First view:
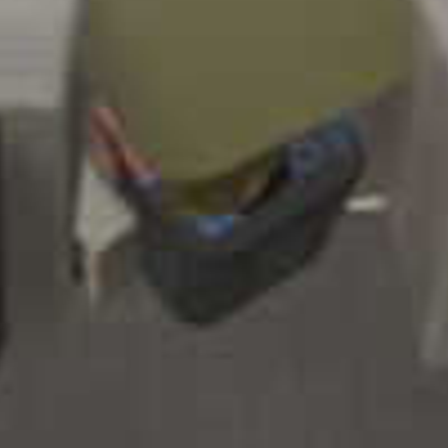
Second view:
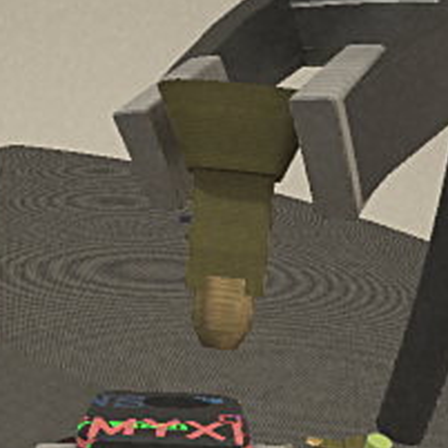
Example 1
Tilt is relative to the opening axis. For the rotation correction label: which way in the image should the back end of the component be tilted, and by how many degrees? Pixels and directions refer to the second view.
Left, 3.2°
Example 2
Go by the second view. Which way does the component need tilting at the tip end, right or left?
Right
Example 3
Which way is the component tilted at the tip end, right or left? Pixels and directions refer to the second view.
Left
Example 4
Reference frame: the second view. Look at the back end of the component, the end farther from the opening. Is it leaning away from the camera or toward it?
Away
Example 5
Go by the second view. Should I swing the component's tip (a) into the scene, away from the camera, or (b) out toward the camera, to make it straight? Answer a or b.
a
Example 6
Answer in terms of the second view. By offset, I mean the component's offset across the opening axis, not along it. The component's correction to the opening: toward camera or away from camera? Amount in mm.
Toward camera, 3.9 mm.
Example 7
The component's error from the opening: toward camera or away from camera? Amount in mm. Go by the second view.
Away from camera, 3.9 mm.
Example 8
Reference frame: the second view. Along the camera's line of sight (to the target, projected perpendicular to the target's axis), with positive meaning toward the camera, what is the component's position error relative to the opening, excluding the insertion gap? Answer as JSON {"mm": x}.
{"mm": -3.9}
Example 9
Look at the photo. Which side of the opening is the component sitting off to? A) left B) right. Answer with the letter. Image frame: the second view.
B
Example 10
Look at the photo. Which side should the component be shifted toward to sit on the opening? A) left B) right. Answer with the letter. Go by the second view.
A
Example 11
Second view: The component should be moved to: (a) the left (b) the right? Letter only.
a
